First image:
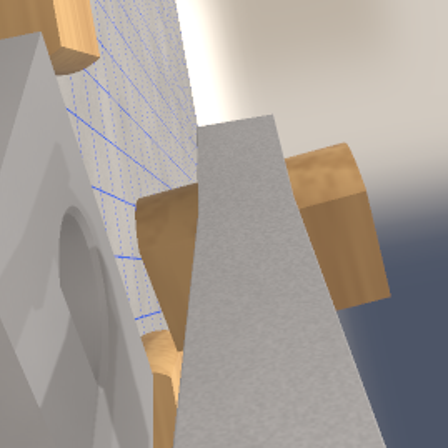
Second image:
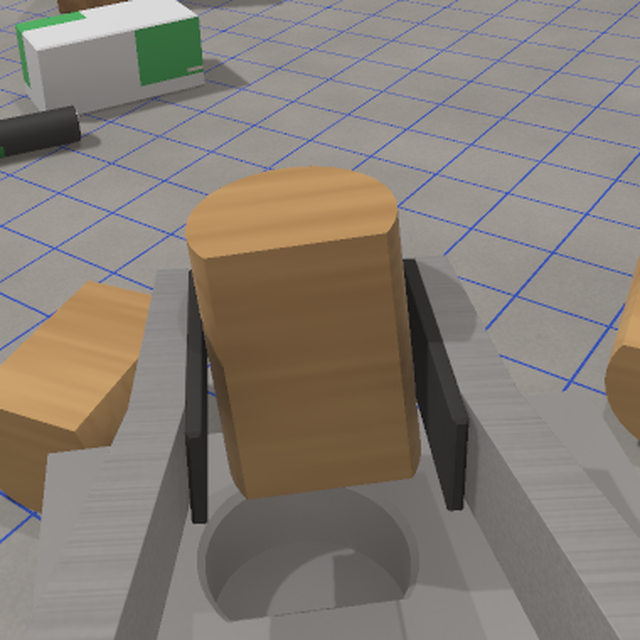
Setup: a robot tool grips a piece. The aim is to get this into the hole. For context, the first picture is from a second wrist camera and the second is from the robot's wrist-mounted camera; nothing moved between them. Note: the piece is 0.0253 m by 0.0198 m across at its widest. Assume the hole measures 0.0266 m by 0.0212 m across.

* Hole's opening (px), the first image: (86, 298)
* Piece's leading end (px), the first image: (158, 273)
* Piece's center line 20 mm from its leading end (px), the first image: (276, 242)
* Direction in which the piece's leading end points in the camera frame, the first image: [-0.96, 0.27, 0.06]
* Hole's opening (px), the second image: (307, 552)
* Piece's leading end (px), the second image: (323, 449)
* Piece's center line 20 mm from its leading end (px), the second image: (305, 321)
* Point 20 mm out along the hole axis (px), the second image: (300, 430)
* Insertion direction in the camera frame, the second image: [0.07, 0.92, 0.39]
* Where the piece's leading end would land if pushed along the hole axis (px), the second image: (326, 510)
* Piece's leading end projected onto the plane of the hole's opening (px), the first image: (95, 285)
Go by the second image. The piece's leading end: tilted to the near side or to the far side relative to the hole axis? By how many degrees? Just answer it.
1.2° to the near side
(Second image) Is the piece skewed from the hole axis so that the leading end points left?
No
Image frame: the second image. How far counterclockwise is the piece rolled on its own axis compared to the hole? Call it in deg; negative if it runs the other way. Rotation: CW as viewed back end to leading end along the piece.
-4.0
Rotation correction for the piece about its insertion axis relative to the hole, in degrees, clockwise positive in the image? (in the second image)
-4.0
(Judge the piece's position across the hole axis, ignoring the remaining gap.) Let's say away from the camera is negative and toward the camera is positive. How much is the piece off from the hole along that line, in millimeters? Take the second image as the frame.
-6.9 mm
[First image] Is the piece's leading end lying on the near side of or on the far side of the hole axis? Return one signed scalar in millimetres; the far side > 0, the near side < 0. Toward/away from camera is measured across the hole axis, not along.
7.3
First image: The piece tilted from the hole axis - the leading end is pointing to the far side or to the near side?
Far side
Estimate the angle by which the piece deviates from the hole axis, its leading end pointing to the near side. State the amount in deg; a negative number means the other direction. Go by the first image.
-1.6
